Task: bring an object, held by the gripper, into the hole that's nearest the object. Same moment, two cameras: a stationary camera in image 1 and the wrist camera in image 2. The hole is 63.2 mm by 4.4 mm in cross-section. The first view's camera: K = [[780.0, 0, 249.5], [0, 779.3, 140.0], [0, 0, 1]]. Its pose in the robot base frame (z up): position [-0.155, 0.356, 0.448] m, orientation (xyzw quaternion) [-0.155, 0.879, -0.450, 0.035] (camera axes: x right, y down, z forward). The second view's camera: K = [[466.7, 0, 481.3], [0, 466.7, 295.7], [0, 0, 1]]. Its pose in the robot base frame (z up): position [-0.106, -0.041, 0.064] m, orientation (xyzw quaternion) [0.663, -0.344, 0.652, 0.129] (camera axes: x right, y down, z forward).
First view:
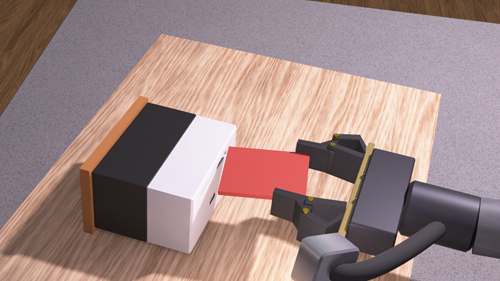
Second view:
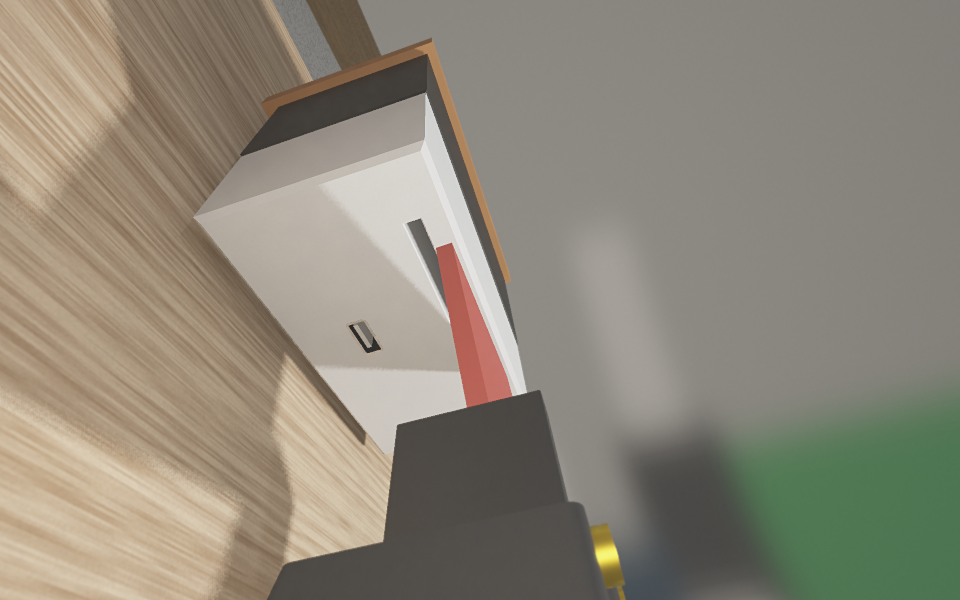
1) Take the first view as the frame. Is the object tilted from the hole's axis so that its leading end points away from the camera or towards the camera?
Towards
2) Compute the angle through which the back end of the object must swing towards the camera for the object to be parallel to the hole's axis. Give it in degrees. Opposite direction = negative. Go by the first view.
+6
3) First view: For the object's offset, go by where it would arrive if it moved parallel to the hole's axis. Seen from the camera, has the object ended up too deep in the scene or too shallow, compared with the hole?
Too shallow
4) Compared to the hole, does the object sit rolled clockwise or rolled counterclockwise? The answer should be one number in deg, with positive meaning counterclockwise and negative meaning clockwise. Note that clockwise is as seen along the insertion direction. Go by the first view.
-1
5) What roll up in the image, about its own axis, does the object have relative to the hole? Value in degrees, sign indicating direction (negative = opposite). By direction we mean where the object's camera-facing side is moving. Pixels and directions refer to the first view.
+1
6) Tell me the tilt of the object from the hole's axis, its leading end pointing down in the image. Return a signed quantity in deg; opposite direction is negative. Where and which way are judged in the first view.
+10
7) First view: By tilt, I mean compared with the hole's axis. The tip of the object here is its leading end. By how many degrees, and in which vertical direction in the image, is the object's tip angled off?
10° down
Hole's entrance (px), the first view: [213, 173]
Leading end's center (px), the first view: [223, 169]
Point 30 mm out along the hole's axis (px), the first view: [248, 182]
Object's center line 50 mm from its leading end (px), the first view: [283, 175]
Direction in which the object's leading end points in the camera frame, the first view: [-0.99, -0.09, 0.08]
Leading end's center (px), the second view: [477, 323]
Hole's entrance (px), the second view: [453, 312]
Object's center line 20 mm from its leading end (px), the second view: [493, 386]
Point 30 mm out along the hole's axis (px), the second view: [458, 393]
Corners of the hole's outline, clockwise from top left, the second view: [404, 224], [420, 219], [491, 378], [478, 381]
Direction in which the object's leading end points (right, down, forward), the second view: [-0.19, -0.74, 0.65]
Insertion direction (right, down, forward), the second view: [-0.09, -0.62, 0.78]
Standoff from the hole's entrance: 8 mm
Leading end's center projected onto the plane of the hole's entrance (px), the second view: [475, 304]
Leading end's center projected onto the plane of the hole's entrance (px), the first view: [214, 167]
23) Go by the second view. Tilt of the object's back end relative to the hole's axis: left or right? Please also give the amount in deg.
Right, 6 degrees
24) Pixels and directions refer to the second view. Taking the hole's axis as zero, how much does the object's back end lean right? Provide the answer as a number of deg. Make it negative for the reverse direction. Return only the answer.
+6
